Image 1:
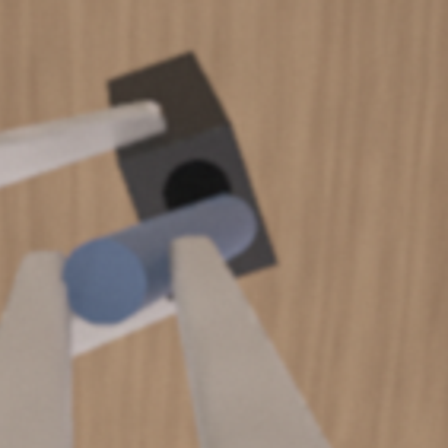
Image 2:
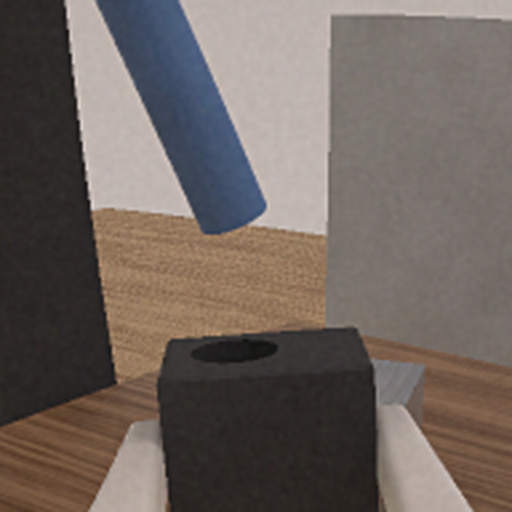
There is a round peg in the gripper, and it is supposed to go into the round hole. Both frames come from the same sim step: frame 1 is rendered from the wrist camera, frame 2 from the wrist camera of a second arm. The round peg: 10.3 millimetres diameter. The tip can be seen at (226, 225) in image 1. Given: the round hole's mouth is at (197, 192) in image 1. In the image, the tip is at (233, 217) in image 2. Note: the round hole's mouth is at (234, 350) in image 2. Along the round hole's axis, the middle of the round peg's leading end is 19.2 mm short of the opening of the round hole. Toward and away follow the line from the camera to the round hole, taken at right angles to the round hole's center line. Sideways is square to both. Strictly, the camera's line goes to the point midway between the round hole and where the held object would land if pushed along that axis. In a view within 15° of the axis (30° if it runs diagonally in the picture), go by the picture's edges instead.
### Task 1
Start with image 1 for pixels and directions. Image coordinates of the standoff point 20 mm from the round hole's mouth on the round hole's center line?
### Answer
(208, 225)
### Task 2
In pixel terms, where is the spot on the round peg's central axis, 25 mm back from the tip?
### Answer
(195, 239)
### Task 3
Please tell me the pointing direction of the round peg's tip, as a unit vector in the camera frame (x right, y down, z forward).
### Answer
[0.33, -0.19, 0.92]
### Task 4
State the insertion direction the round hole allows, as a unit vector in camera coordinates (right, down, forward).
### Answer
[0.03, -0.40, 0.92]
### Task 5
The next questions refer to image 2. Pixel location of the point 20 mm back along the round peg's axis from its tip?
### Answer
(179, 93)
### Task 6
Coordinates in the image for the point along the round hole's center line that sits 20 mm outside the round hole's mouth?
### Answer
(223, 215)
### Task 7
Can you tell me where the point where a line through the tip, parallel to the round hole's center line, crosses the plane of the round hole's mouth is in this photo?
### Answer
(243, 345)
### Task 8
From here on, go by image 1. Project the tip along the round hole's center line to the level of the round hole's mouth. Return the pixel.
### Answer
(214, 194)
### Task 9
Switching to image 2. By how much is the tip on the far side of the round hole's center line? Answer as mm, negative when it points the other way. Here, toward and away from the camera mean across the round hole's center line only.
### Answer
3
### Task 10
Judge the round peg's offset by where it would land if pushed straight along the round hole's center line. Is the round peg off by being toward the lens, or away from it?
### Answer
Away from the lens, 3 mm.
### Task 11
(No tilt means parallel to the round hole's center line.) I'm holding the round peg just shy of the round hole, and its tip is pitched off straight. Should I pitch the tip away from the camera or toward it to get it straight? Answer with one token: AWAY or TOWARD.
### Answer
TOWARD
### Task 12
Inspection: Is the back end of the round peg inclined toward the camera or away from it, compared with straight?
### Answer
The back end is inclined 13° toward the camera.
